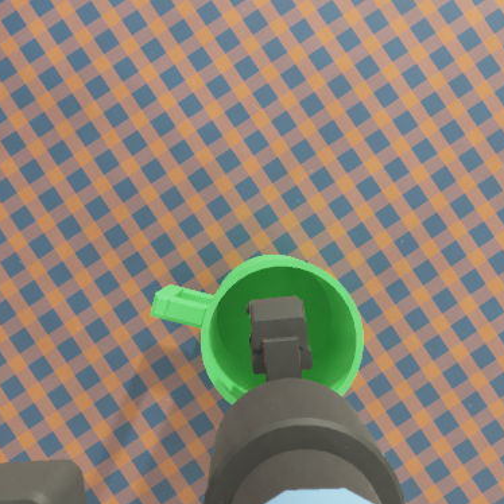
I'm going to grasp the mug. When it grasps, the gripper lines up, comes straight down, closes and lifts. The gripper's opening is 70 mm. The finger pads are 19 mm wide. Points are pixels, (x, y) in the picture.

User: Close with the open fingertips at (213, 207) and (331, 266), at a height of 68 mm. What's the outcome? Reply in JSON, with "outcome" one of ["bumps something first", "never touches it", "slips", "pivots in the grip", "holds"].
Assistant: {"outcome": "bumps something first"}
